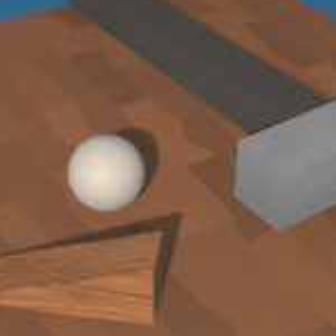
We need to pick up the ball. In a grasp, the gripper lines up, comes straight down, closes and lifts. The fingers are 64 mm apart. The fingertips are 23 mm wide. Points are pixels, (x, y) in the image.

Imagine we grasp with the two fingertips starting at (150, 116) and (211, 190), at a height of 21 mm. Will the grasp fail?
Yes.
